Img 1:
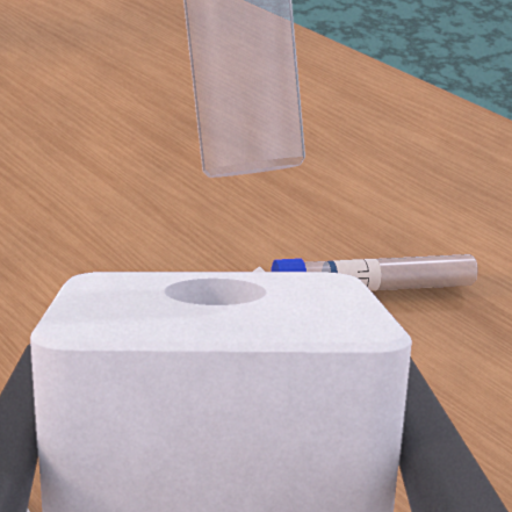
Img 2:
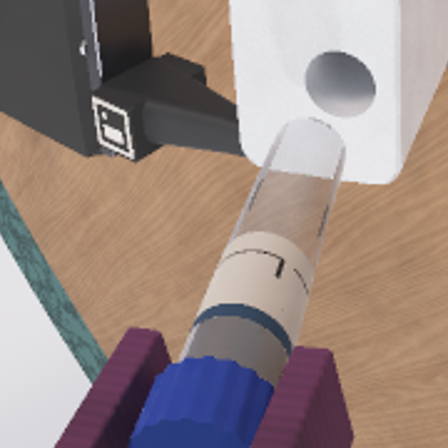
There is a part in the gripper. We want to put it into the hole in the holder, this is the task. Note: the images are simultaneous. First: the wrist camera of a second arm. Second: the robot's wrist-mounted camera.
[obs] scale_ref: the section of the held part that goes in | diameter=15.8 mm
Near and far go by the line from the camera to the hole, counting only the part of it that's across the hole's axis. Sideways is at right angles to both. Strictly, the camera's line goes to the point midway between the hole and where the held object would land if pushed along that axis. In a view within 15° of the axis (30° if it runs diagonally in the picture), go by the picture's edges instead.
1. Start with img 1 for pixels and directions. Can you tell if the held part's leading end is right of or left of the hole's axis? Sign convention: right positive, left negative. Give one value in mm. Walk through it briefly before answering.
Tip at (254,171), hole at (215,290)
Gap along the axis ≈ 19.5 mm
Pushed straight in, it lands at (250,292)
Its miss has a component of 35.3 px right
Scale that way ≈ 6.13 px/mm
Offset = 35.3 / 6.13 = 5.8 mm
Answer: 5.8

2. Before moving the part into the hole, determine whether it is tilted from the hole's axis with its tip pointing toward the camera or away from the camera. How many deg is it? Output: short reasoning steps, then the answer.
If it were straight, the part would be seen about 84° from end-on
It's seen about 92° from end-on
Its tail end leans 92 - 84 = 8° away from the camera, so its tip points toward the camera
Answer: toward, 8 degrees

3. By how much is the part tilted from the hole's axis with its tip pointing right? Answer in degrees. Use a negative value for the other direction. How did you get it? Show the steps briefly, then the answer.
Tip at (254,171)
20 mm back along its center line: (240,36)
If it were straight, that would be at (258,31)
The difference has a component of 17.6 px left
At about 6.8 px/mm, that's 17.6 / 6.8 = 2.6 mm
Its tail end leans asin(2.6 / 20) = 7° that way, so its tip points right
Answer: 7
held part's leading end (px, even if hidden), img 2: (310,150)
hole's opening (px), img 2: (339,85)
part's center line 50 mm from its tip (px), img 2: (265,274)
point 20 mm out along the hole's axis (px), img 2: (312,128)
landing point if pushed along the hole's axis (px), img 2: (336,106)

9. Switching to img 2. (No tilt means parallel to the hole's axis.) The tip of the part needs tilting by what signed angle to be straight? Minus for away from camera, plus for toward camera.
+11°

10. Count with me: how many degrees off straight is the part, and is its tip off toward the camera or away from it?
11 degrees, away from the camera.
